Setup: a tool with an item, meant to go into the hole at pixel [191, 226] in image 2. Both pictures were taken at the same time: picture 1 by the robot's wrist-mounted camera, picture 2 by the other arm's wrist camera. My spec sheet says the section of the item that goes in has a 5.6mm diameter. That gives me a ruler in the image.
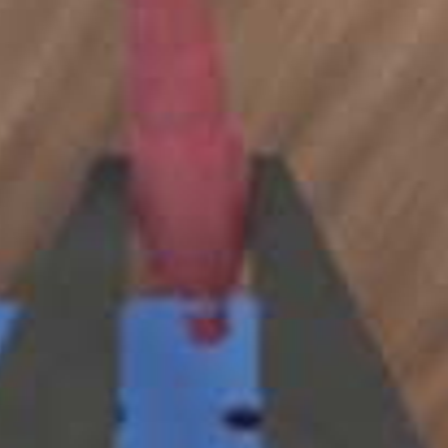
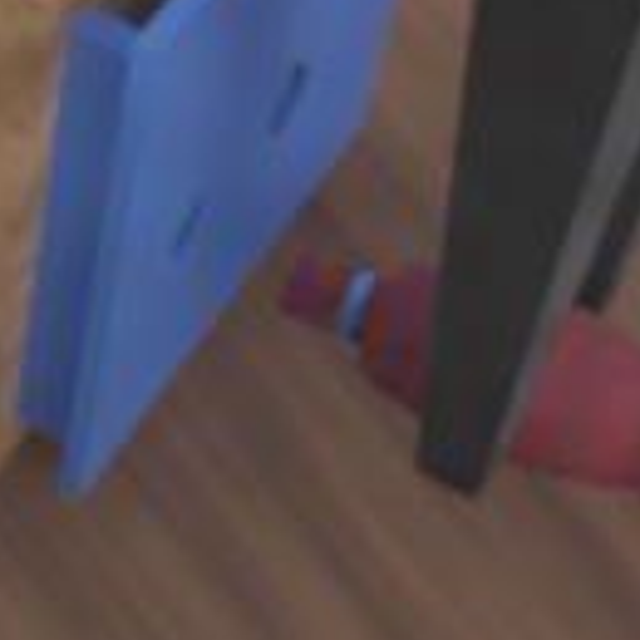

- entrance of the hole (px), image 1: [244, 413]
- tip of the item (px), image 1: [209, 332]
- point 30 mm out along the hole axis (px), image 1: [238, 205]
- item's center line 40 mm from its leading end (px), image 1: [170, 49]
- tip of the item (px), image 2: [292, 280]
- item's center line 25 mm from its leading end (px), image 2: [570, 395]
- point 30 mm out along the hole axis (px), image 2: [518, 387]
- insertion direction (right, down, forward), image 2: [-0.86, -0.46, 0.21]
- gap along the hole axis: 8.3 mm
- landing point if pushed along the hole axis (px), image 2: [205, 237]
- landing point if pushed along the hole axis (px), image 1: [211, 386]
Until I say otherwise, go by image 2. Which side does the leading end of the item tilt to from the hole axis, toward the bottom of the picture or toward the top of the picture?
down
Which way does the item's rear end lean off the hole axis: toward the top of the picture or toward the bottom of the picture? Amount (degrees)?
up, 4 deg
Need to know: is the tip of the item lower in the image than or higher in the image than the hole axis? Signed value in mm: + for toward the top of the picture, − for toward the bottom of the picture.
-0.3
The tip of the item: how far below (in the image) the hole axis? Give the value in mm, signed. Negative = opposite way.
0.3
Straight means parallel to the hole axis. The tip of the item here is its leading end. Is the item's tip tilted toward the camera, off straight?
Yes.
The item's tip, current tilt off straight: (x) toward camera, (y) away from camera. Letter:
x
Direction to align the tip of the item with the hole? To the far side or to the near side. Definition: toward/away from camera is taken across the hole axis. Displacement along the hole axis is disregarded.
near side
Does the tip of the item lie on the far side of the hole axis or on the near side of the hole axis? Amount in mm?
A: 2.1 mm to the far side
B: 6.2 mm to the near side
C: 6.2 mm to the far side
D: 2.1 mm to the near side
C
